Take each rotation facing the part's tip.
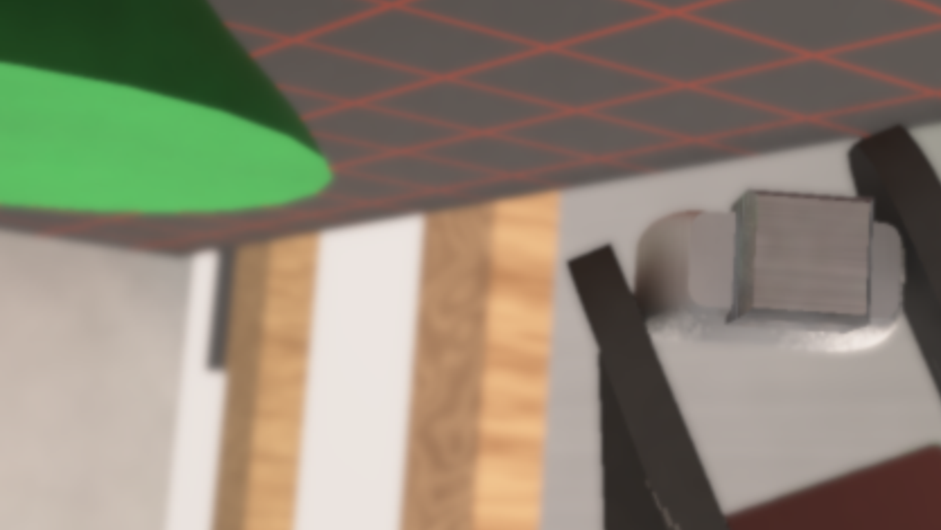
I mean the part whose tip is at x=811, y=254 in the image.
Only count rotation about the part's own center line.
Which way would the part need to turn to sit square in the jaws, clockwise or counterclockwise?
Counterclockwise
